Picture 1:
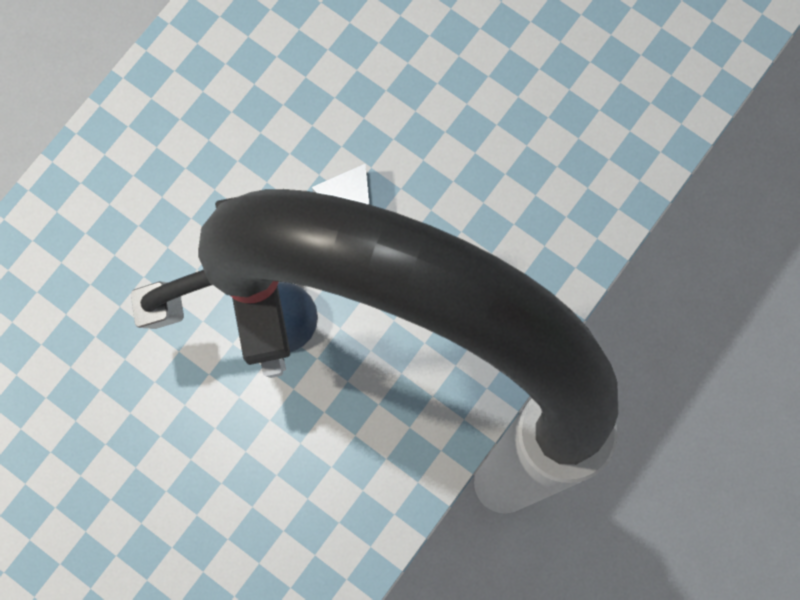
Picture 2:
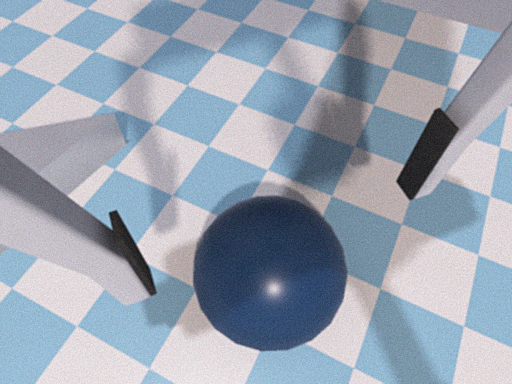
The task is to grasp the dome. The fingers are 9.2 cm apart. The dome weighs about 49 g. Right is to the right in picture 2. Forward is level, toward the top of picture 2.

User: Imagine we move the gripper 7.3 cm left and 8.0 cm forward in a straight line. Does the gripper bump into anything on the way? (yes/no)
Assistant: no
